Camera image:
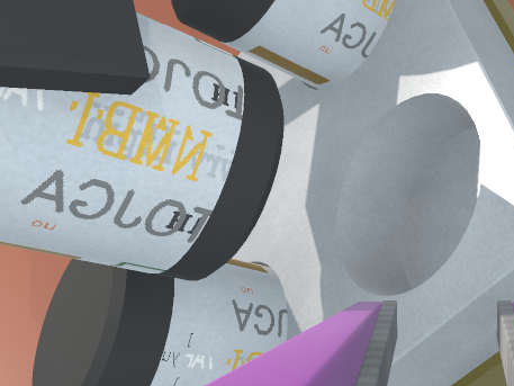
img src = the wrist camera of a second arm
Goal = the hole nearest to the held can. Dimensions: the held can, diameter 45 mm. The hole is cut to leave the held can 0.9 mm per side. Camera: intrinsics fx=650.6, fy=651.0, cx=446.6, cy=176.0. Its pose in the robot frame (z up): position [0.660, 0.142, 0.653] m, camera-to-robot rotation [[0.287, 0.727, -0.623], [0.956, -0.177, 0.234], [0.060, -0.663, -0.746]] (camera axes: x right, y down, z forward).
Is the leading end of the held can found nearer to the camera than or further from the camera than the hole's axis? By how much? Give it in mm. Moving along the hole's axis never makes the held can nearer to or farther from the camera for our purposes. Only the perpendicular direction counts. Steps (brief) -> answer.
Leading end at (229, 173), hole at (402, 191)
Gap along the axis ≈ 32.5 mm
Pushed straight in, it lands at (352, 215)
Its miss has a component of 37.8 px further from the camera
Scale that way ≈ 2.62 px/mm
Offset = 37.8 / 2.62 = 14.4 mm
Final answer: 14.4 mm further
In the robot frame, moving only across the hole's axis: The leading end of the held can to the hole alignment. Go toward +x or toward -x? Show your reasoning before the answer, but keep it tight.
Move toward the bottom of the picture ≈ -9.0 mm, along [0.63, -0.51, -0.59]
Move further from the camera ≈ -14.4 mm, along [-0.78, -0.41, -0.48]
x: -9.0 × 0.63 + -14.4 × -0.78 = 5.6 mm
Final answer: +x
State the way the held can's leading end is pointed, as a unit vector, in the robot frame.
[0.02, 0.78, -0.63]
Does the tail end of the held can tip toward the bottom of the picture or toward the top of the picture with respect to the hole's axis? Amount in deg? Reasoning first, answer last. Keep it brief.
Leading end at (229, 173)
30 mm back along its center line: (70, 123)
If it were straight, that would be at (73, 121)
The difference has a component of 3.4 px toward the bottom of the picture
At about 5.77 px/mm, that's 3.4 / 5.77 = 0.6 mm
Its tail end leans asin(0.6 / 30) = 1° that way, so its leading end points toward the top of the picture
Final answer: 1° down
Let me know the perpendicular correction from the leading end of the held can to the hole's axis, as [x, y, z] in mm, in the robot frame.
[5.5, 10.6, 12.2]
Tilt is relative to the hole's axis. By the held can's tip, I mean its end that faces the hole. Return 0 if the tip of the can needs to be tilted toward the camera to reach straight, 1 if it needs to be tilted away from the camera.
1
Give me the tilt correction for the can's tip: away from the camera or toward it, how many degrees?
Away from the camera, 2°
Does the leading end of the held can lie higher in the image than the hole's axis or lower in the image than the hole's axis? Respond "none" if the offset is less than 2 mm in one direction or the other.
Lower
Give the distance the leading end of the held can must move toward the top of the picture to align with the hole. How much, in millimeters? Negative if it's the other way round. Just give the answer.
9.0
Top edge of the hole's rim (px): (437, 93)
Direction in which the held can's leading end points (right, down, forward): [0.71, 0.29, 0.64]
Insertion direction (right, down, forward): [0.68, 0.30, 0.67]
